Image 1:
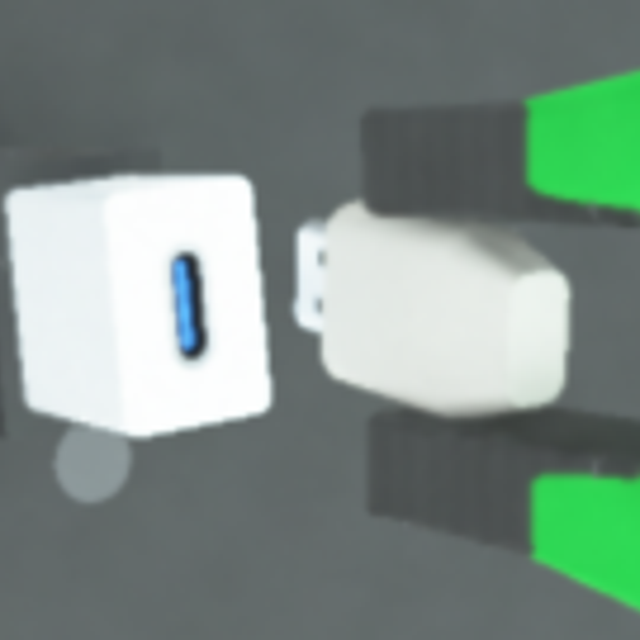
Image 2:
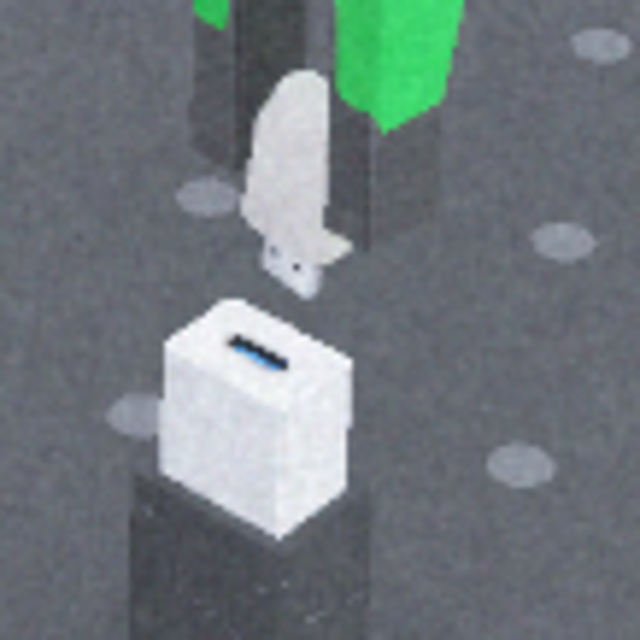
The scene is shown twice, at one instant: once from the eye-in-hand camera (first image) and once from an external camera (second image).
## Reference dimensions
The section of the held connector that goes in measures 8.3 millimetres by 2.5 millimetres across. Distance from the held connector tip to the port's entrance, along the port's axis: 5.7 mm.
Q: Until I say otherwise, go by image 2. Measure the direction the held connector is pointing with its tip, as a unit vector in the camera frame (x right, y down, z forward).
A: [-0.11, 0.84, 0.53]

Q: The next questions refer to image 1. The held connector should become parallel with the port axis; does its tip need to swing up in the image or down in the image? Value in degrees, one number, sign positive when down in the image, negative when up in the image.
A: 6

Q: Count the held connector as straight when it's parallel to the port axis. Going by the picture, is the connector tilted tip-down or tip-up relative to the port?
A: tip-up

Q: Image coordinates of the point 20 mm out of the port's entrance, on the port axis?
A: (332,324)

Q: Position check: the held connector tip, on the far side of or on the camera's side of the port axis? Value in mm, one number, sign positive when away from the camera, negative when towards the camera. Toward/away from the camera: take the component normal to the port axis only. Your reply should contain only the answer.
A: 6.9

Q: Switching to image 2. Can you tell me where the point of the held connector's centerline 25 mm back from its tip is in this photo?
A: (316,109)

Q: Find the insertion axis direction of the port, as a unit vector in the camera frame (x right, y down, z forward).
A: [-0.03, 0.88, 0.47]

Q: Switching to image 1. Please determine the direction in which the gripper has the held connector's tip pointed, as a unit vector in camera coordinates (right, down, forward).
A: [-0.46, -0.05, 0.88]

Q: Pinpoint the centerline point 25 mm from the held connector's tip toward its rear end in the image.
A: (516,333)

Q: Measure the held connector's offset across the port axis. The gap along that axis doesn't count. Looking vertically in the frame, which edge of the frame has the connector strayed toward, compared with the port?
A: The top edge

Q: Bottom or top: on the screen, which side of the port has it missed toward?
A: top

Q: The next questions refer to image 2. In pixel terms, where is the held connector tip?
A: (289,277)

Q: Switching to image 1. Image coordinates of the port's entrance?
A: (189,305)

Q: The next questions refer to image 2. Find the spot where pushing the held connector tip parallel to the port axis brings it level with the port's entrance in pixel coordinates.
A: (287,317)

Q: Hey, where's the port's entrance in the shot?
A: (257,353)

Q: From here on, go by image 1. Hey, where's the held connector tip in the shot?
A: (310,273)

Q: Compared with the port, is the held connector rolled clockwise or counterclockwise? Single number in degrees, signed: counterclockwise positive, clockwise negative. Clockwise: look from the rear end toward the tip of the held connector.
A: -3

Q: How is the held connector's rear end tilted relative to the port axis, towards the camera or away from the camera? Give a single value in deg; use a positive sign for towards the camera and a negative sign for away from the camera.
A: -2

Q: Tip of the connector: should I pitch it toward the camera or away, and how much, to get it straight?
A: Away, 2°

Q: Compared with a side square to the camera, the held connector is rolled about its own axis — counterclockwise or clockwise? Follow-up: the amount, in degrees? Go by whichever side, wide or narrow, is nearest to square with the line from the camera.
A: Counterclockwise, 18 deg

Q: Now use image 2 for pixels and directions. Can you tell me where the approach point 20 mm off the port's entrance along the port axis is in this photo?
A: (262,211)

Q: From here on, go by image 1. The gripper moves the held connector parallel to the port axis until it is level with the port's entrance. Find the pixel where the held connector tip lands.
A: (270,269)

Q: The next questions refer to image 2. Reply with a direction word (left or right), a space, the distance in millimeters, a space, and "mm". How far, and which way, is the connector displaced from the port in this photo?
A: right 3.3 mm

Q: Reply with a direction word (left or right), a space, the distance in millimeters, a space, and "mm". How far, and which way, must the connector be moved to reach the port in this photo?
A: left 3.3 mm
